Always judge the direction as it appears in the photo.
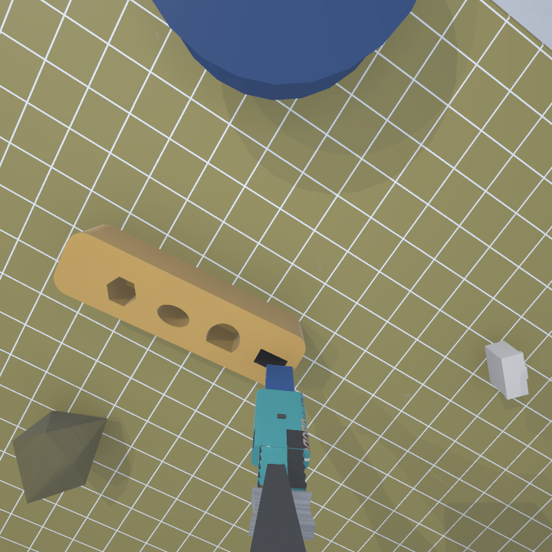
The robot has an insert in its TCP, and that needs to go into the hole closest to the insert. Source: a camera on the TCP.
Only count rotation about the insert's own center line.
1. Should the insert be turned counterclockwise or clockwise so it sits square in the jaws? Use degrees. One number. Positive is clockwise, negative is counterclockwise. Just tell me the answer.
-4.0
